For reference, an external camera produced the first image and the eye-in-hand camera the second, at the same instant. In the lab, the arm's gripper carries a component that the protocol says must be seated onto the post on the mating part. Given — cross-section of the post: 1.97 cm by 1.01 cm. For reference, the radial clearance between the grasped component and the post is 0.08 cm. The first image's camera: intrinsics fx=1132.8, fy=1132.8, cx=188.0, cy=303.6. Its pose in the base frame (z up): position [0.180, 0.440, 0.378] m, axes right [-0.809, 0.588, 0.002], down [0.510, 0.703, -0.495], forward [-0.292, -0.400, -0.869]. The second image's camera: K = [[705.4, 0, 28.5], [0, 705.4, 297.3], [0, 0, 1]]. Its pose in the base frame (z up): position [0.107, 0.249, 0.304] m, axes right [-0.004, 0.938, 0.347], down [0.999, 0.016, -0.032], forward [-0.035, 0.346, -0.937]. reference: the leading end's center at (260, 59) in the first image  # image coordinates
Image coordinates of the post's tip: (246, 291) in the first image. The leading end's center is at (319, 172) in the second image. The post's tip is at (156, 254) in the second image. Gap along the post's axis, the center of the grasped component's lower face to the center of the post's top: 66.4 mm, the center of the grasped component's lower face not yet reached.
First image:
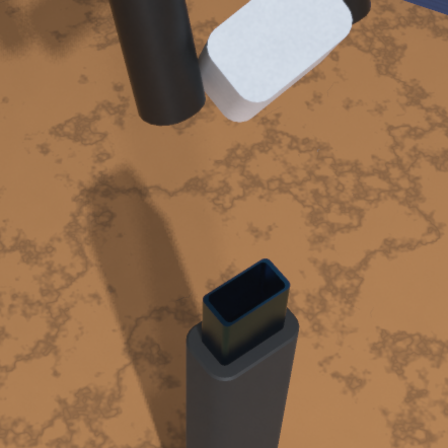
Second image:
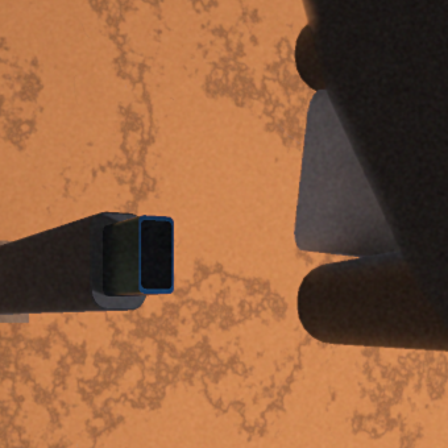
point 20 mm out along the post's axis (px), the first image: (250, 245)
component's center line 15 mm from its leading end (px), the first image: (276, 38)
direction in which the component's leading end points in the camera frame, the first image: [-0.12, 0.03, 0.99]
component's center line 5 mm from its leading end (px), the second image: (351, 173)
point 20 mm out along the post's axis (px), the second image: (202, 246)
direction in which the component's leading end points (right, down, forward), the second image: [-0.72, -0.16, 0.67]
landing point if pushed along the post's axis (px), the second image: (122, 225)
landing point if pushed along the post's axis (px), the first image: (244, 249)
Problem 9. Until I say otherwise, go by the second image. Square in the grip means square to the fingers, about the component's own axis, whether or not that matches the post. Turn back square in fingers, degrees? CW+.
+8°
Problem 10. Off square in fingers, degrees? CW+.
-8°
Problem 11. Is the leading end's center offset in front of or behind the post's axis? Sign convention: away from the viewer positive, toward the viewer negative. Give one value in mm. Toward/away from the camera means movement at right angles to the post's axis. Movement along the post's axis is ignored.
-7.8
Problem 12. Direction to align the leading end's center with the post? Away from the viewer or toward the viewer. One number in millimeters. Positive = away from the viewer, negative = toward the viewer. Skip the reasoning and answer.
+7.8
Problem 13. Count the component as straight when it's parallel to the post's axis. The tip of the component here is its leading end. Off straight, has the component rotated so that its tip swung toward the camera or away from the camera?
Toward the camera
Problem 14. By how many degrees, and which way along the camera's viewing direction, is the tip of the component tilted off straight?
24° toward the camera
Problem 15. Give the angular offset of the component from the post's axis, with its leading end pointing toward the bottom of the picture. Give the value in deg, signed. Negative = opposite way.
-16
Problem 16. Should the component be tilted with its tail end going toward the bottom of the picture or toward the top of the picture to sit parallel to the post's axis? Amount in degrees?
up, 16°
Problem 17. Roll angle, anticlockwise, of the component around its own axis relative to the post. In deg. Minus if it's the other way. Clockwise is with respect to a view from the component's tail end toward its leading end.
+5
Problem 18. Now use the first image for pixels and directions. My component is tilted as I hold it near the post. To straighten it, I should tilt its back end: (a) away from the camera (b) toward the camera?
a
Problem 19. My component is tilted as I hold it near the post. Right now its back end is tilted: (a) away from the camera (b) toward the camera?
b
